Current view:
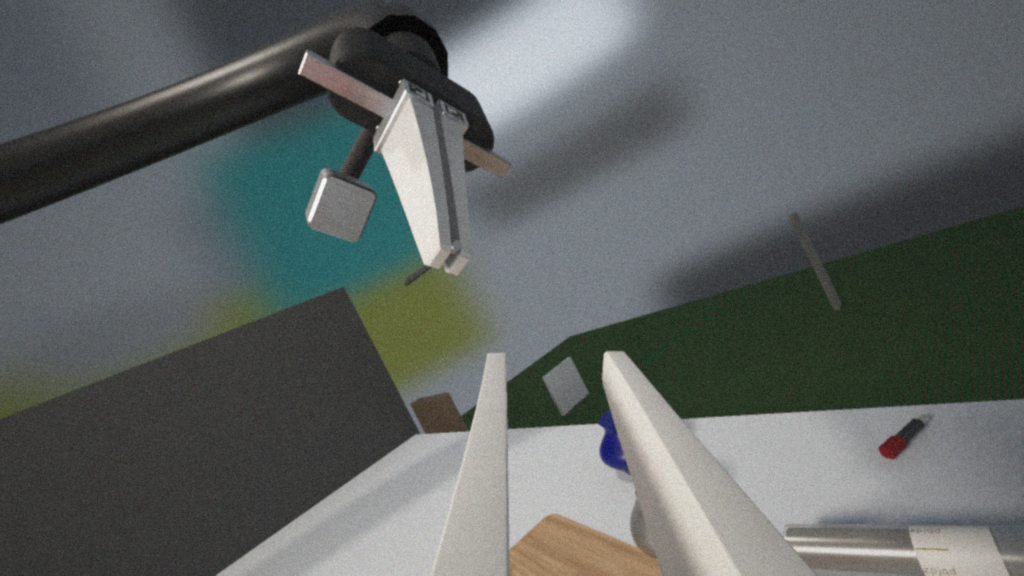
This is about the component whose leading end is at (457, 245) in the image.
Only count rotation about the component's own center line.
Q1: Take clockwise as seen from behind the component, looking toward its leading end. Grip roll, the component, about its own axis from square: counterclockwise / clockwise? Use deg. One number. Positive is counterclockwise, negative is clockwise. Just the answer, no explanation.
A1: 27
